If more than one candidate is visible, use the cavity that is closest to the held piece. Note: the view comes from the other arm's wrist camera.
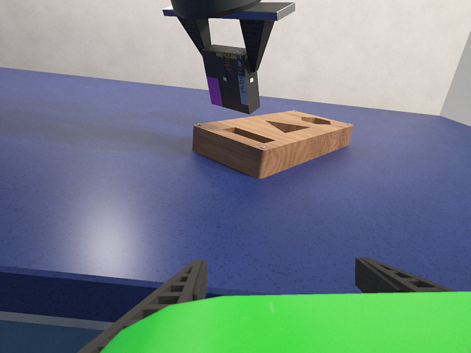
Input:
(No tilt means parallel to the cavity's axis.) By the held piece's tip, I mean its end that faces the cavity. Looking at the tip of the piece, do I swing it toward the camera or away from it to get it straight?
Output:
Toward

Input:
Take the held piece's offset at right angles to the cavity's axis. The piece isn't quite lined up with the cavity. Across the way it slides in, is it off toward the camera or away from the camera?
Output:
away

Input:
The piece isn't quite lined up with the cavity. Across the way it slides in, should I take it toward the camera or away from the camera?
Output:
toward

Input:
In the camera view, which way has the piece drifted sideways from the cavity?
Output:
To the left

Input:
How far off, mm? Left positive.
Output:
16.5 mm

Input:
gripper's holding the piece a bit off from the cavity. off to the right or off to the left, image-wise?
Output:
to the left

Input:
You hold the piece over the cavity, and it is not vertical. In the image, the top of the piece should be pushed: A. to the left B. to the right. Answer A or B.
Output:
B
